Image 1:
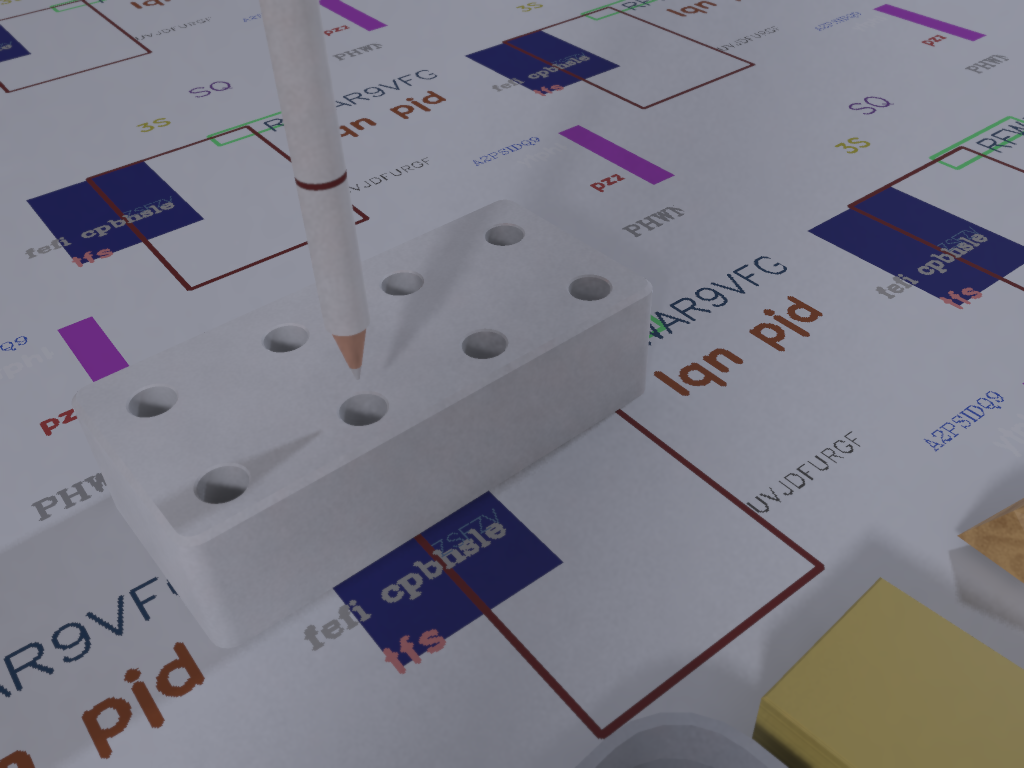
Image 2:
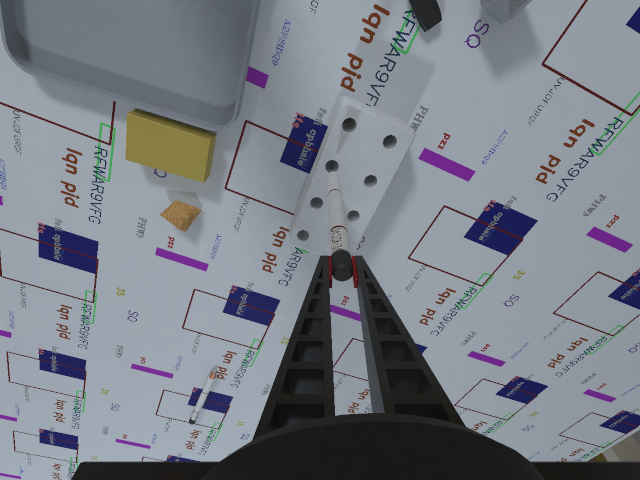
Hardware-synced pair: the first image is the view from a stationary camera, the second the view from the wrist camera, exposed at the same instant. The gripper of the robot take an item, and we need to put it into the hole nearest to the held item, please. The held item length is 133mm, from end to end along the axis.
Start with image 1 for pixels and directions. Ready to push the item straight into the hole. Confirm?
Yes. It's lined up and straight, so push it straight in.
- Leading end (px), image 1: (357, 378)
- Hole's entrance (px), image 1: (362, 408)
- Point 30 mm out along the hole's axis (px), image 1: (343, 298)
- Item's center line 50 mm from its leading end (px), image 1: (320, 170)
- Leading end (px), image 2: (332, 170)
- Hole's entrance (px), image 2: (332, 166)
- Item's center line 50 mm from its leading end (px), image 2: (334, 196)
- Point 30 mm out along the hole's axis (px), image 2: (333, 180)
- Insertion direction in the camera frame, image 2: [0.00, -0.52, 0.85]
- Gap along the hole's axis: 9 mm
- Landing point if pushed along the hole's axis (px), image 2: (332, 166)
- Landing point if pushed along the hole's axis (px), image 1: (362, 407)
